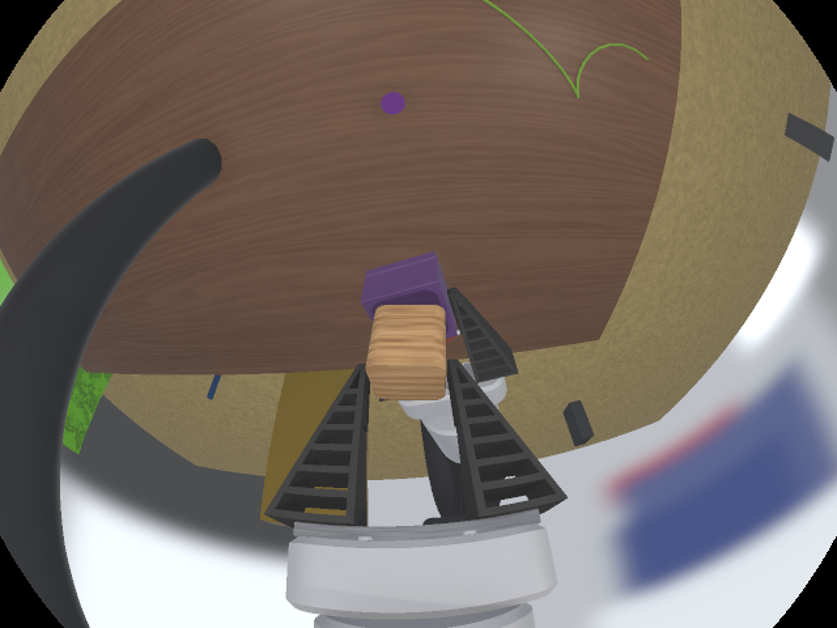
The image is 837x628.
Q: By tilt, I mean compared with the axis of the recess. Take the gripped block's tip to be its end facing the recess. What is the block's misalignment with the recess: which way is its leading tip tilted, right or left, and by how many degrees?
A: Right, 3 degrees
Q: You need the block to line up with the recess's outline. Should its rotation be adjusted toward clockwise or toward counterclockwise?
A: It should be adjusted toward counterclockwise.
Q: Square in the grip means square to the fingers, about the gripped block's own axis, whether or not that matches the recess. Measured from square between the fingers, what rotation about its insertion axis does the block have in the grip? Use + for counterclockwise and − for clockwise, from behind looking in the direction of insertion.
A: 3°
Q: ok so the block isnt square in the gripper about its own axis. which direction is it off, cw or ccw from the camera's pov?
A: ccw
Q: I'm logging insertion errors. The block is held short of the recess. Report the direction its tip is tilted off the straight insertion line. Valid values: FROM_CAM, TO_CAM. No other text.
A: TO_CAM
